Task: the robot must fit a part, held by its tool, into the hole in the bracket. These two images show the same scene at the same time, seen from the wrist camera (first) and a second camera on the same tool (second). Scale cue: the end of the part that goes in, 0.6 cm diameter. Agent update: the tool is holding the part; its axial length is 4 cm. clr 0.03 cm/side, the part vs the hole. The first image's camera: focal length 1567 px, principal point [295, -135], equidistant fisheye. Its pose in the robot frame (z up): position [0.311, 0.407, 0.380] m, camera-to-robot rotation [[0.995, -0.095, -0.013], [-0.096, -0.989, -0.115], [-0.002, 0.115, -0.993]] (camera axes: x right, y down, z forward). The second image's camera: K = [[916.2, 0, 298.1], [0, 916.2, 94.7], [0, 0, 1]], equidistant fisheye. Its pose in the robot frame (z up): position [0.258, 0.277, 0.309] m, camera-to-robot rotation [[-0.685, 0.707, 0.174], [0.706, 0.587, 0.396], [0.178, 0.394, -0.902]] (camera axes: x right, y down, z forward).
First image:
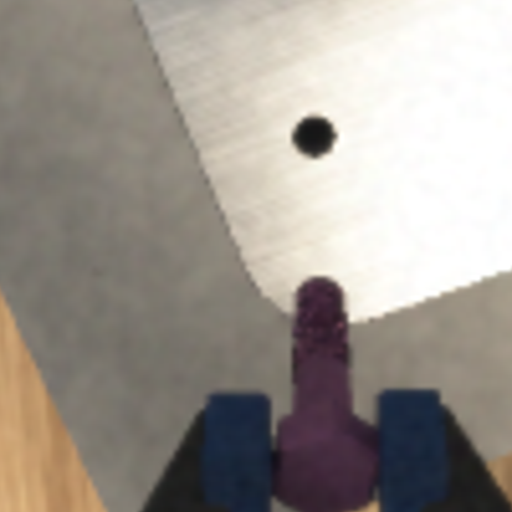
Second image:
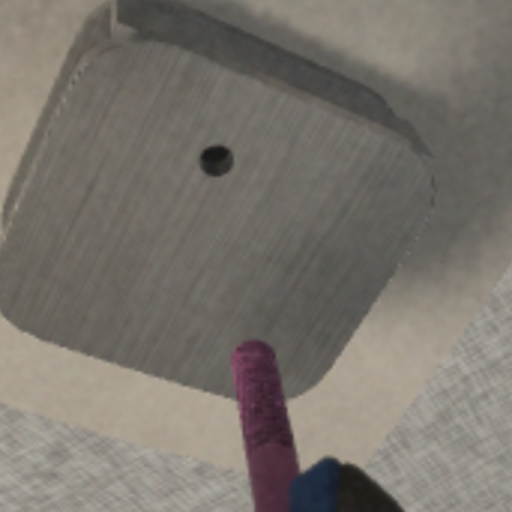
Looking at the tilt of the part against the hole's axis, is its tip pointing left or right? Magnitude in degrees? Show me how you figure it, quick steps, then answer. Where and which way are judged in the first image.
Tip at [319, 298]
30 mm back along its center line: [323, 428]
If it were straight, that would be at [323, 417]
The difference has a component of 0.5 px left
At about 10.59 px/mm, that's 0.5 / 10.59 = 0.0 mm
Its back end leans asin(0.0 / 30) = 0° that way
Final answer: 0 deg
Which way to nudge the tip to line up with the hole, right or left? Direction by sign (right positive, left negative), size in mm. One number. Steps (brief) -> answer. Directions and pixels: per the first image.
Tip at [319, 298], hole at [314, 136]
Gap along the axis ≈ 58.8 mm
Pushed straight in, it lands at [314, 147]
Its miss has a component of 0.4 px left
Scale that way ≈ 6.75 px/mm
Offset = 0.4 / 6.75 = 0.1 mm
Final answer: 0.1
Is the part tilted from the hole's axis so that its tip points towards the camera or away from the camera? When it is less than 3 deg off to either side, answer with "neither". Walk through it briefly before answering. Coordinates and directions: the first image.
Tip at [319, 298]
30 mm back along its center line: [323, 428]
If it were straight, that would be at [323, 417]
The difference has a component of 11.3 px away from the camera
At about 9.24 px/mm, that's 11.3 / 9.24 = 1.2 mm
Its back end leans asin(1.2 / 30) = 2° that way, so its tip points towards the camera
Final answer: neither
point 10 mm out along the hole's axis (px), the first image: [315, 156]
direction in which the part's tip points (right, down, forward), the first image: [0.00, -0.16, 0.99]
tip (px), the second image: [252, 356]
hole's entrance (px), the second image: [216, 161]
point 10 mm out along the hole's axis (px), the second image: [222, 186]
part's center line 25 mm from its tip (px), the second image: [278, 491]
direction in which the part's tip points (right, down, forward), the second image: [-0.15, -0.37, 0.92]
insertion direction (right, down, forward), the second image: [-0.18, -0.39, 0.90]
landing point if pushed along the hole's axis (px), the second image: [210, 155]
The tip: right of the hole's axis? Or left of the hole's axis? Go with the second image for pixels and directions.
left
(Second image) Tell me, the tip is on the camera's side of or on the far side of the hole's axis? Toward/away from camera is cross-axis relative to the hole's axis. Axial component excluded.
camera's side
